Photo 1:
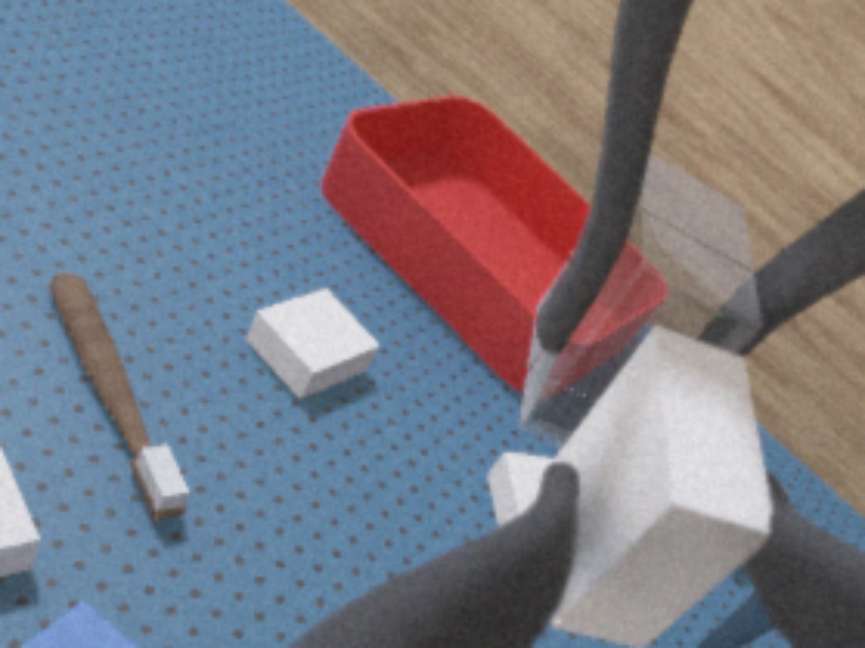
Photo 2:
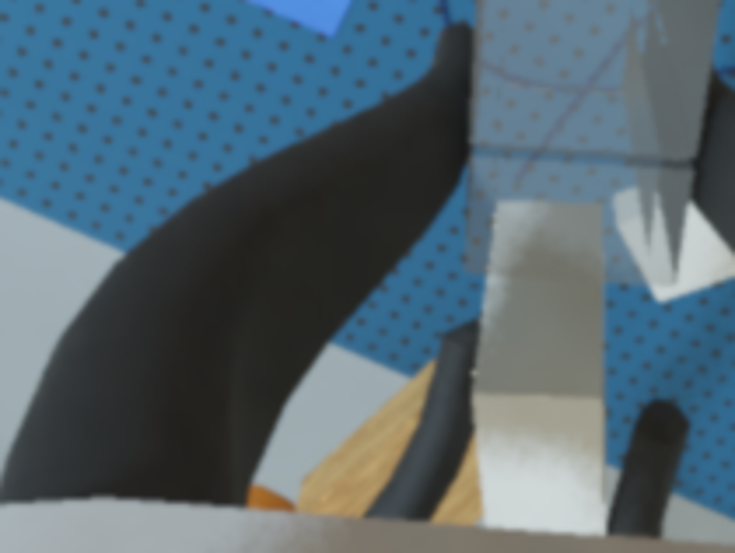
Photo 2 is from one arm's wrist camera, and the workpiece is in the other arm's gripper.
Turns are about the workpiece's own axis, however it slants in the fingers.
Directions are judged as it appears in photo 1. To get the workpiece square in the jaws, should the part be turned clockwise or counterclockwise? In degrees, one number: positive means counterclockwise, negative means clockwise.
25
